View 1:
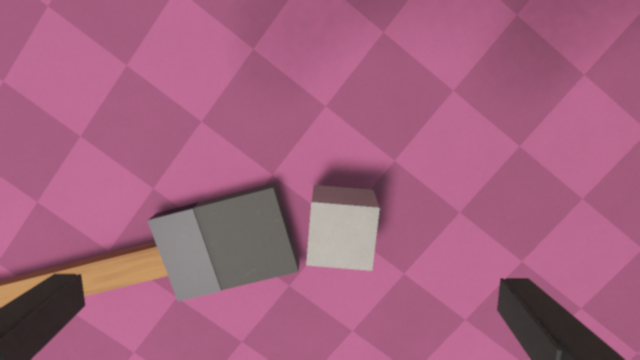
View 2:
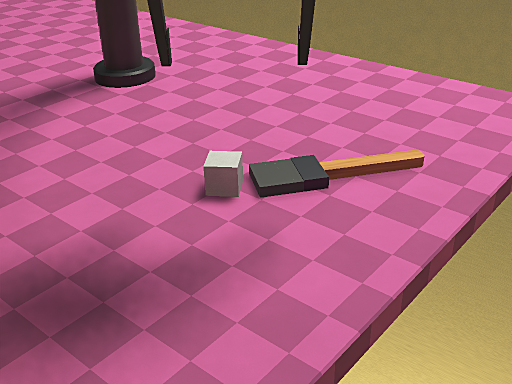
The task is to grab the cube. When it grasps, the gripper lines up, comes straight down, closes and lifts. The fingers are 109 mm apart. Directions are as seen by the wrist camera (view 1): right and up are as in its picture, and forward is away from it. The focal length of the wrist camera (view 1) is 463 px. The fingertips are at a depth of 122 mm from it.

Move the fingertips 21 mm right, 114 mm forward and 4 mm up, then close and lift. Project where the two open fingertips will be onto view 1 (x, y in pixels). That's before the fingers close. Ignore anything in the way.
[239, 229] and [453, 231]

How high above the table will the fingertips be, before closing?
27 mm

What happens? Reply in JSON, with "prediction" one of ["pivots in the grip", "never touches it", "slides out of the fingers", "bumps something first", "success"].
{"prediction": "success"}
